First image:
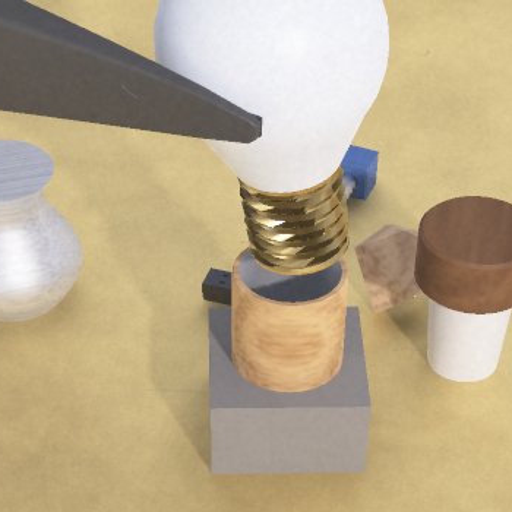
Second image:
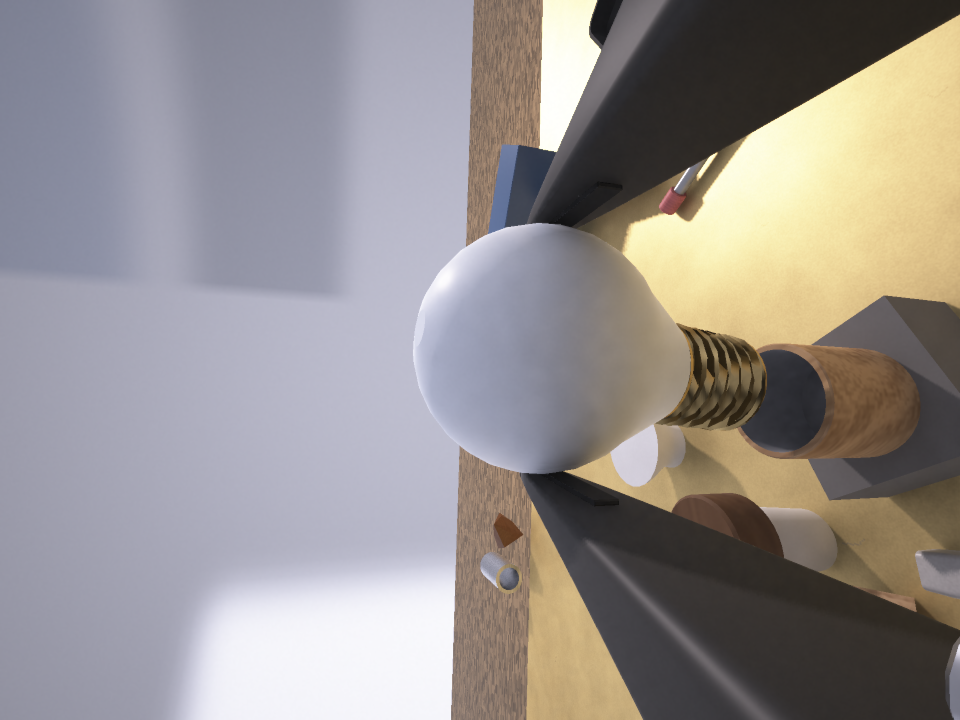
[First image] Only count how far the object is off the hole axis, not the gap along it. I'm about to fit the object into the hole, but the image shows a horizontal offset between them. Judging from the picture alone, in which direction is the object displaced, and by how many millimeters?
Right, 2.3 mm.

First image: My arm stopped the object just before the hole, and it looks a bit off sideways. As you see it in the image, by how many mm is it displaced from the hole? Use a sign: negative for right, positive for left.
-2.3 mm

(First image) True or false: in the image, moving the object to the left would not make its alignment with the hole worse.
True

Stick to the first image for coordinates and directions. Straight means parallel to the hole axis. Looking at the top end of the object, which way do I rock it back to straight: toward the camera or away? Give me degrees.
Away from the camera, 3°

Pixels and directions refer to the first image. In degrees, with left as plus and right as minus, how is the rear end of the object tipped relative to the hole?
+9°

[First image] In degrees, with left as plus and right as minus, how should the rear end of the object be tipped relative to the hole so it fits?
-9°

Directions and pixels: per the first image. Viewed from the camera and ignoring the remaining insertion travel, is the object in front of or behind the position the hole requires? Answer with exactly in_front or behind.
in_front

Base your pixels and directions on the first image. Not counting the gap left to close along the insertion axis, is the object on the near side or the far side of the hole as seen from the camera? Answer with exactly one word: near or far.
near
